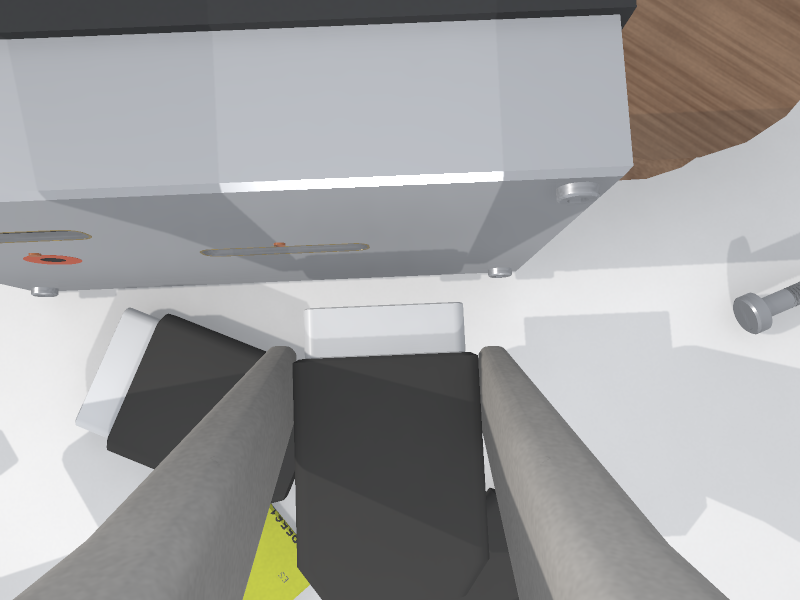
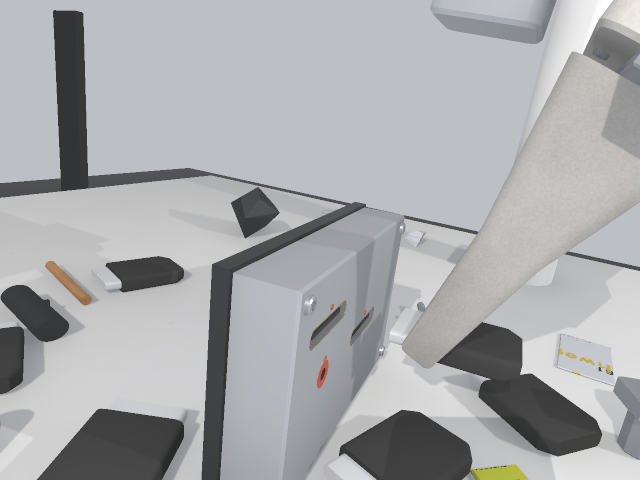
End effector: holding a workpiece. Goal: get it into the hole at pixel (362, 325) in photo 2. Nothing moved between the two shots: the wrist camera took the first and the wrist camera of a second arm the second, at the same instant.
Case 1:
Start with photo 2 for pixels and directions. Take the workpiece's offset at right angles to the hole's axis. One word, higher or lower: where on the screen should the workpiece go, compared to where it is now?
lower

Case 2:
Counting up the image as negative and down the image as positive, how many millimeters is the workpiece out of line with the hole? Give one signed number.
-4.7 mm

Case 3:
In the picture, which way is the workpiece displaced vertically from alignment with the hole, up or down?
Up

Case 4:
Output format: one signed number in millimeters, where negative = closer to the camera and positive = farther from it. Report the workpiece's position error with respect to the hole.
17.0

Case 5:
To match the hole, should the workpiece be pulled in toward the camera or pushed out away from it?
Pulled in

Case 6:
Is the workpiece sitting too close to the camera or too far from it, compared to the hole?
Too far
